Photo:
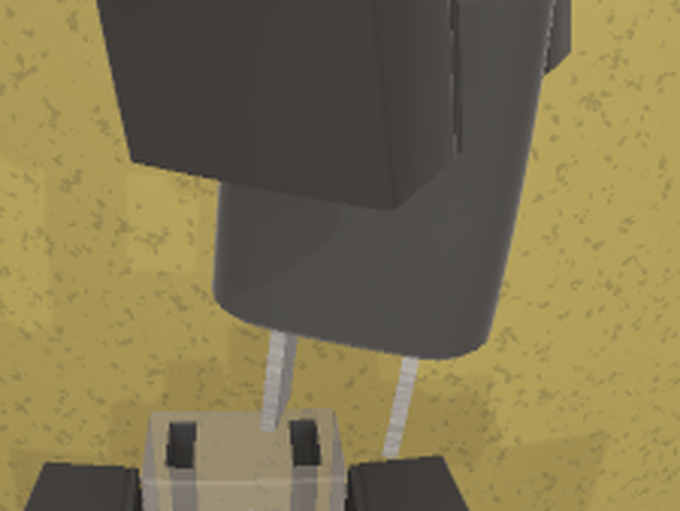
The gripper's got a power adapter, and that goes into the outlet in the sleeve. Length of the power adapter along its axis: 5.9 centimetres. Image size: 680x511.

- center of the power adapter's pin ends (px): (333, 429)
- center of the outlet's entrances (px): (243, 443)
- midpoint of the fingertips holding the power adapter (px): (393, 100)

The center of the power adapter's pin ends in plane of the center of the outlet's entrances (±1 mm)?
yes
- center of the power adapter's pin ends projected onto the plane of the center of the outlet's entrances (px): (333, 434)

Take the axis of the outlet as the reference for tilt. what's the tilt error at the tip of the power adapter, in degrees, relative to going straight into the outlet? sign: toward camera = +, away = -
-2°

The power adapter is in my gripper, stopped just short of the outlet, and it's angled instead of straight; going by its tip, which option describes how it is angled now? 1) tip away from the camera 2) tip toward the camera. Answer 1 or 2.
1

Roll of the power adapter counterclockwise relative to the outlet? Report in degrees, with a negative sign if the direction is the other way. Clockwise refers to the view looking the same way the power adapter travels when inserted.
-19

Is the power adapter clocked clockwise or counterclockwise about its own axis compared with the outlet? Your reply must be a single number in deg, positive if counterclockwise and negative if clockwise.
-19

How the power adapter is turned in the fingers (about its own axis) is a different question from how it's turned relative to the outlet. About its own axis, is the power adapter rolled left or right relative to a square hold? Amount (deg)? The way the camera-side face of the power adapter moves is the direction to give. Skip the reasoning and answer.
right, 18°

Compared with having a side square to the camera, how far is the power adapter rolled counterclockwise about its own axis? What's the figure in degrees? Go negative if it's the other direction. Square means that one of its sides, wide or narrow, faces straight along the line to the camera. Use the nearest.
-6

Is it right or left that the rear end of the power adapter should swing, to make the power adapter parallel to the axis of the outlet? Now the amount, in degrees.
left, 5°

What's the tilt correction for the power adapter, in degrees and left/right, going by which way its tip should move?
5° right

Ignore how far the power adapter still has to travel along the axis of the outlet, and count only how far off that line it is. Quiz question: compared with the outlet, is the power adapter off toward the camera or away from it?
Away from it

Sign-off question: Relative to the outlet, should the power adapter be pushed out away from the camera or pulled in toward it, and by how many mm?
In toward the camera, 1.6 mm
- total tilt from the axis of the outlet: 5°
